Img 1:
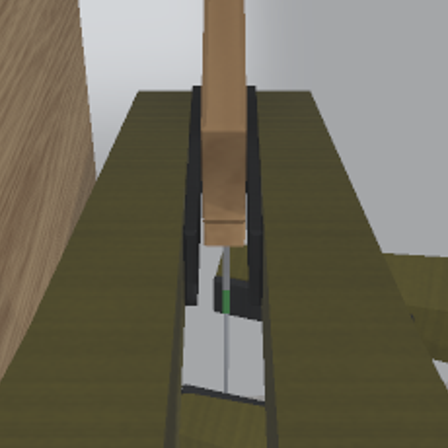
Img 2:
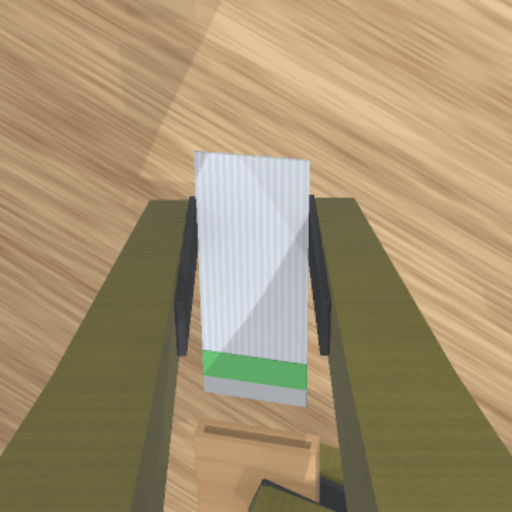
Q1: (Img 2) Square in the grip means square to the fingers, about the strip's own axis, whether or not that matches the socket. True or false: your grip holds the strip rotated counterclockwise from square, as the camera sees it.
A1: False
